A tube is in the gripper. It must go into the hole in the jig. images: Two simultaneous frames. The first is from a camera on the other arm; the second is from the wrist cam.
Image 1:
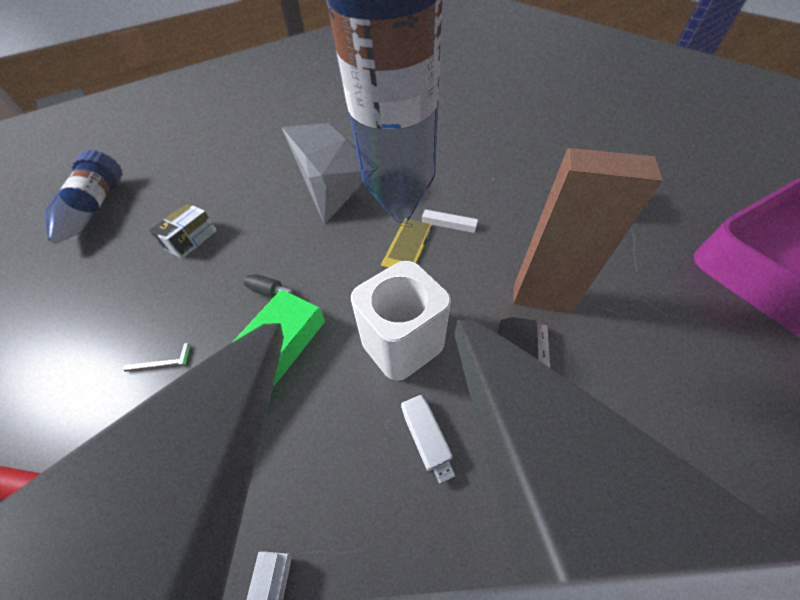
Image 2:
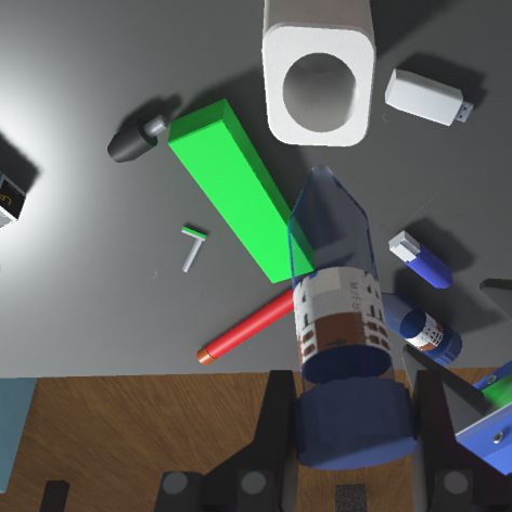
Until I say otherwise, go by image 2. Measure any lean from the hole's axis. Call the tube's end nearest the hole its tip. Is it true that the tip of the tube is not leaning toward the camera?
No

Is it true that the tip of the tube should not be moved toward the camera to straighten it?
Yes

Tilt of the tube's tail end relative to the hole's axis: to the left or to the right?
right

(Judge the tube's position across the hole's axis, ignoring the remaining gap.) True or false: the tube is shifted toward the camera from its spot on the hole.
True

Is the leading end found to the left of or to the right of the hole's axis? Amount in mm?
left, 1.0 mm
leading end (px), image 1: (402, 217)
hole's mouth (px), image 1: (399, 298)
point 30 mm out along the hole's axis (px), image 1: (397, 254)
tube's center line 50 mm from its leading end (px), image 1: (390, 73)
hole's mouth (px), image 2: (320, 95)
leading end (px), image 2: (320, 172)
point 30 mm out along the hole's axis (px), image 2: (322, 150)
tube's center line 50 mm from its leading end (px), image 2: (339, 315)
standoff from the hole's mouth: 46.1 mm
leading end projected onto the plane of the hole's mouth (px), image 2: (317, 83)
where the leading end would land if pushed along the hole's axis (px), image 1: (404, 292)

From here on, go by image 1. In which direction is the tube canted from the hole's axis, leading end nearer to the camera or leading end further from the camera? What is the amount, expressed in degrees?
further, 6.9°

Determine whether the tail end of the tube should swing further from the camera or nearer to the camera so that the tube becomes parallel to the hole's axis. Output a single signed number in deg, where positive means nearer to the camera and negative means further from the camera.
-6.9
